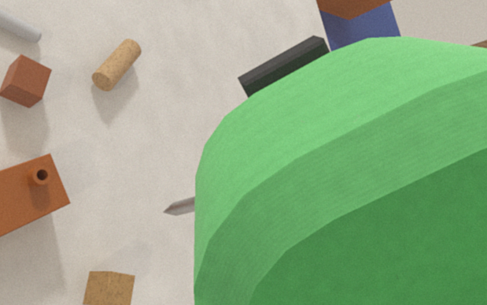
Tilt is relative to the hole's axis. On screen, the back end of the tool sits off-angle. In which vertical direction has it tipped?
Up
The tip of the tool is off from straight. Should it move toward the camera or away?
toward
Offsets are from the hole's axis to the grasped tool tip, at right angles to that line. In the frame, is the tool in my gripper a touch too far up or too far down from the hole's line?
down
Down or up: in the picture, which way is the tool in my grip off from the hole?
down
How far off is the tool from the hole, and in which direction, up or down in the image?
34 mm down
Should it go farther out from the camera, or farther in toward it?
Farther in toward the camera, 13 mm.
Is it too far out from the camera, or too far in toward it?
Too far out from the camera, 13 mm.
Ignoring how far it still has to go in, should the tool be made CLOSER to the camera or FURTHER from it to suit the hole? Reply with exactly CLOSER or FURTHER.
CLOSER
